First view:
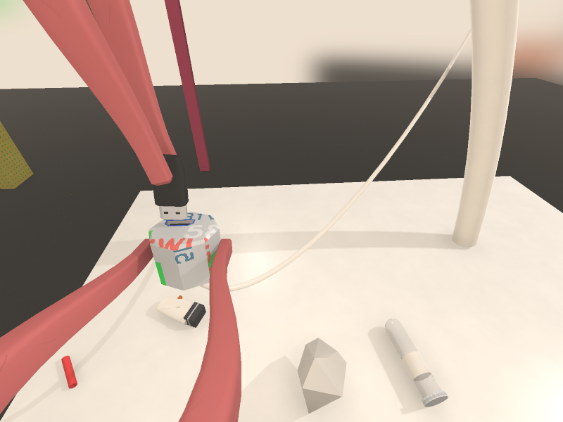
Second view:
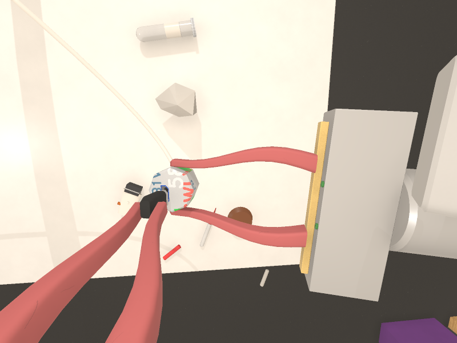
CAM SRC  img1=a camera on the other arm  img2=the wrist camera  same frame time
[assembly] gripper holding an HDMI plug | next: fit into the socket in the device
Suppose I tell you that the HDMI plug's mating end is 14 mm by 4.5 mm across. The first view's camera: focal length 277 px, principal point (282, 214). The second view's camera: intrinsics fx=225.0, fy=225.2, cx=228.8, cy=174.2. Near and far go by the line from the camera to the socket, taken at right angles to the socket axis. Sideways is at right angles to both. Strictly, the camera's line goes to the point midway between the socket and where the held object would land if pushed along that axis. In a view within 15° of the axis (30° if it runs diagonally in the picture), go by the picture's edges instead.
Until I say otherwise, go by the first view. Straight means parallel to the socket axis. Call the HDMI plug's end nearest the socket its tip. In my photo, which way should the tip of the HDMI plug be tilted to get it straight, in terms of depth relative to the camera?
Away from the camera
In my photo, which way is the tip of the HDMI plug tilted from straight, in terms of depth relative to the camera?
Toward the camera
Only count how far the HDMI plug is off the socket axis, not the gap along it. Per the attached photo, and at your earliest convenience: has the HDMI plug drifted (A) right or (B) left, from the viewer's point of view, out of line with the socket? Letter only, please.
B
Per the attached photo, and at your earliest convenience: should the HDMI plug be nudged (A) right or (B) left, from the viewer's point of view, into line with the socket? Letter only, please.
A
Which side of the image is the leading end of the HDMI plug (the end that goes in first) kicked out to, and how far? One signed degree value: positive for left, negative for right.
5°
